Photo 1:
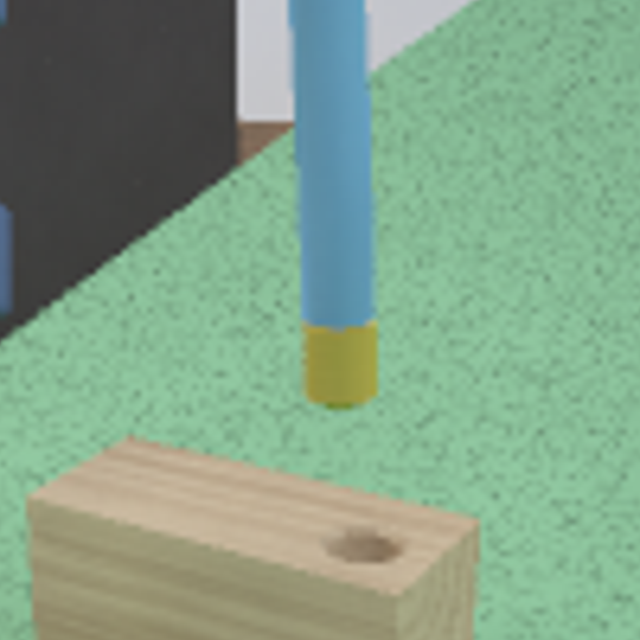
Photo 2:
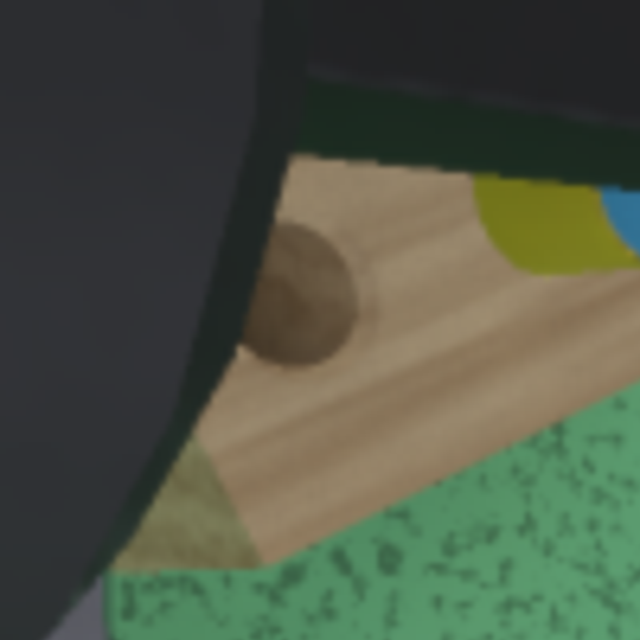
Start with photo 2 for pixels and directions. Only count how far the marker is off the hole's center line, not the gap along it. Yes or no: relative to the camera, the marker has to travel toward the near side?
Yes
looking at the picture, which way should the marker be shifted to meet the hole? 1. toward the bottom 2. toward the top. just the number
1
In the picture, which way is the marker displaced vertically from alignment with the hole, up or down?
Up
